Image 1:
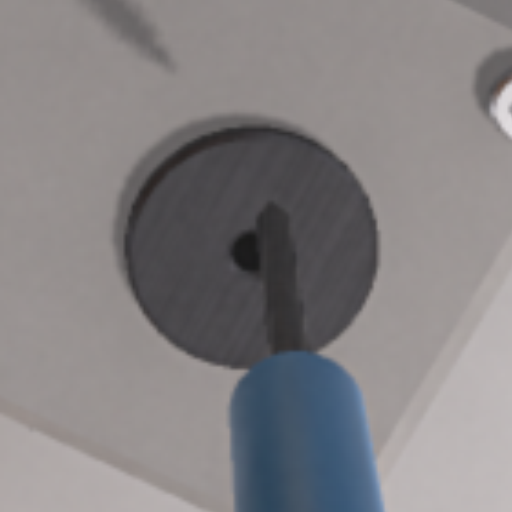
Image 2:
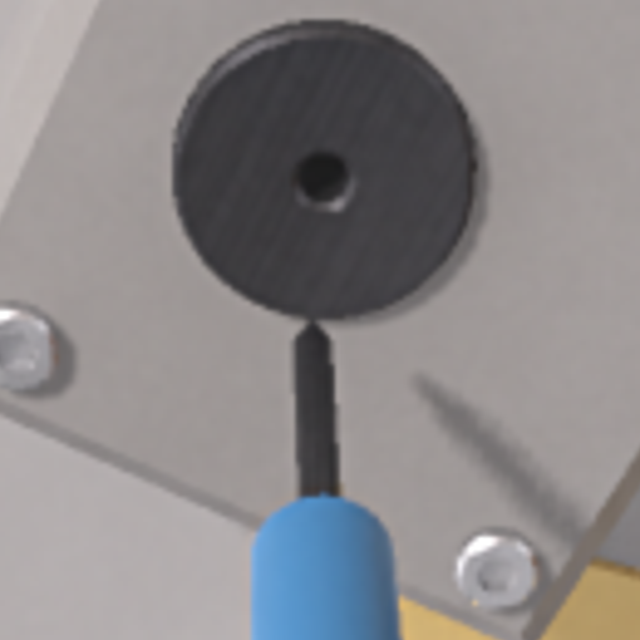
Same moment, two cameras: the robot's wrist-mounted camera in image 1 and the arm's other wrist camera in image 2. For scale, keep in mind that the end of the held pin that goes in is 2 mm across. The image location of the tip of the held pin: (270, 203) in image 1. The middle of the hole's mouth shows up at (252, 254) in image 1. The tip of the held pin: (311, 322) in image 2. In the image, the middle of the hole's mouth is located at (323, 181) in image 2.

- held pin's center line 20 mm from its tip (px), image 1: (290, 358)

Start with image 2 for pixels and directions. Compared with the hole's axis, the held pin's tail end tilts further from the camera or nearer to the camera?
nearer

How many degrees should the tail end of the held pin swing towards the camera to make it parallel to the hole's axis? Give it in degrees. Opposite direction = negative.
-2
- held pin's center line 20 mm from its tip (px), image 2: (320, 502)

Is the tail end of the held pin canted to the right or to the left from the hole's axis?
right

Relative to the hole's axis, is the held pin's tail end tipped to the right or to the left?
right
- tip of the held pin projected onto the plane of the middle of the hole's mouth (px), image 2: (312, 279)
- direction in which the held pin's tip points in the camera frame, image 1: [0.03, -0.25, 0.97]
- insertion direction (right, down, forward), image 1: [0.00, -0.22, 0.97]

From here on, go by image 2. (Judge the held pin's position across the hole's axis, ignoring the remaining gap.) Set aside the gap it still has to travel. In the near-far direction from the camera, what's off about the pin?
It's too far from the camera.

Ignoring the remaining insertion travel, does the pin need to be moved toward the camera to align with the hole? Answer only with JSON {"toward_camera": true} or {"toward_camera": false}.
{"toward_camera": true}
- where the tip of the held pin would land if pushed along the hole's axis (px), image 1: (264, 172)
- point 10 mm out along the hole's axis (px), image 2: (322, 263)
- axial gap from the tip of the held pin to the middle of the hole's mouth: 5.2 mm
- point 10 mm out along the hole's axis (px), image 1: (264, 321)

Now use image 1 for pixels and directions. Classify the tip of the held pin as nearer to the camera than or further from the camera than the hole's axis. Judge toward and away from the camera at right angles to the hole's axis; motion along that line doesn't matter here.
nearer

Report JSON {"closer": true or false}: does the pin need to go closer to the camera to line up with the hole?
{"closer": false}
